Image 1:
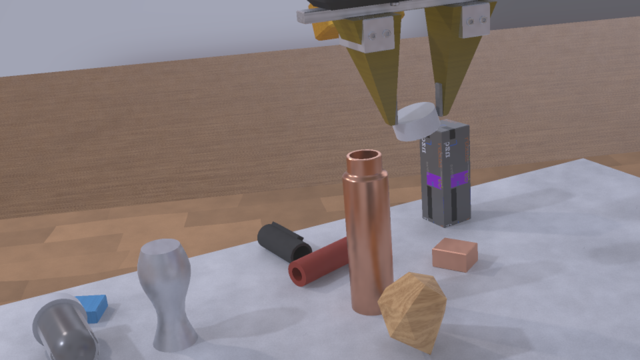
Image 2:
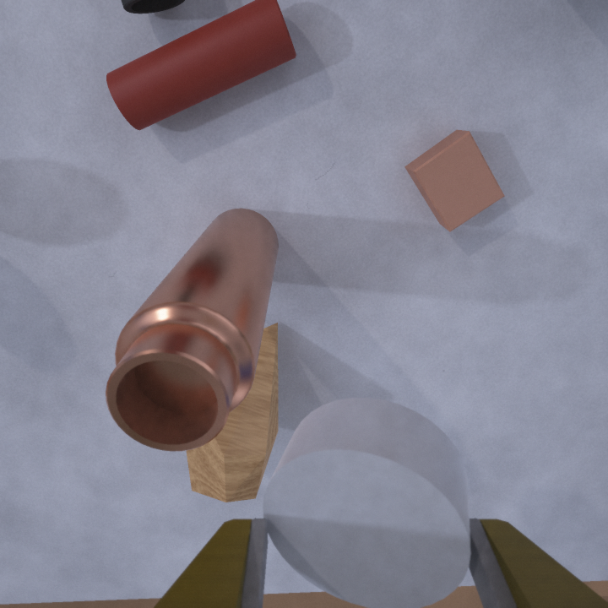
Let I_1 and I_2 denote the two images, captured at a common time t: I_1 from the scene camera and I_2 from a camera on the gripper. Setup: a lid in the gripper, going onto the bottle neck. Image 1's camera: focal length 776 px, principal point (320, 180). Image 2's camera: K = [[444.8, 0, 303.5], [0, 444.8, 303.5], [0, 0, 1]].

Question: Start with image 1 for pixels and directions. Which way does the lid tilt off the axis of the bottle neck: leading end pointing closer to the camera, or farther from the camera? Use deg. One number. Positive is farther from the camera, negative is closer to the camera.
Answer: 7.0
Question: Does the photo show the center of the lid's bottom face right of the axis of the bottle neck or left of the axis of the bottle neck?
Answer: Right
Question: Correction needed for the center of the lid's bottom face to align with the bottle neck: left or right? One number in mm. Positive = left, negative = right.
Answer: 32
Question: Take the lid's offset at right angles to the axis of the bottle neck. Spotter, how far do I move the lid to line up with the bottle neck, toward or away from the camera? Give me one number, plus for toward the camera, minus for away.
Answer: +10 mm
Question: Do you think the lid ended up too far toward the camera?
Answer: No
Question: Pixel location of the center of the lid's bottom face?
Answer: (418, 130)
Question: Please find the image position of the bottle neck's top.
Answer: (363, 154)
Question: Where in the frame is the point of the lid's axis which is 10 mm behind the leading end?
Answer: (413, 114)
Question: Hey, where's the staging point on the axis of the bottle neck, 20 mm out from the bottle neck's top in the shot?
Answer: (361, 120)
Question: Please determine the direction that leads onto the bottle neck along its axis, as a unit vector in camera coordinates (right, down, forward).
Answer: [0.08, 0.94, 0.33]
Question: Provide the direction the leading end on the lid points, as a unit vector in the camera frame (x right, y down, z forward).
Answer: [0.35, 0.85, 0.40]
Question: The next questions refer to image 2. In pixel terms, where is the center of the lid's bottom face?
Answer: (373, 472)
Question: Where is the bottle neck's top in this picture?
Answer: (167, 404)
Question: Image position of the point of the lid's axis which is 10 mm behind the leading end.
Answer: (361, 526)
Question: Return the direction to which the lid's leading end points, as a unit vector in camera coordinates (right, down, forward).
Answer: [0.29, -0.37, 0.88]
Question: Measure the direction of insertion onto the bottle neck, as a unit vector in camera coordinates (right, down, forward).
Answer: [0.00, -0.39, 0.92]
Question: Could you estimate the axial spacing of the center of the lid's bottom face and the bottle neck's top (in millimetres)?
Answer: 10
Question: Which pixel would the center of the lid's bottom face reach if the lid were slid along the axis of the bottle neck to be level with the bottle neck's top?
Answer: (365, 429)
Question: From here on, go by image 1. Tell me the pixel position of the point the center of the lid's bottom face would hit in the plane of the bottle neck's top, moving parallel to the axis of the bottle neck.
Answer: (419, 146)
